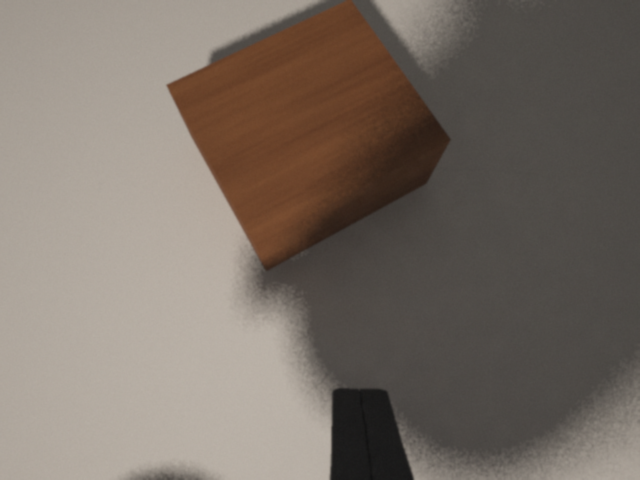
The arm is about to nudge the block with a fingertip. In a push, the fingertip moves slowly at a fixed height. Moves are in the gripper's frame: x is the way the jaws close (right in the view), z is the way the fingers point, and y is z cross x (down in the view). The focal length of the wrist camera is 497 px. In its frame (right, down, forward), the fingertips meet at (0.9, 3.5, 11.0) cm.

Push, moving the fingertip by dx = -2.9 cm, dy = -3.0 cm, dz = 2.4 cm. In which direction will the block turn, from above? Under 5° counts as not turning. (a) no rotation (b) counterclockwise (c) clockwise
c
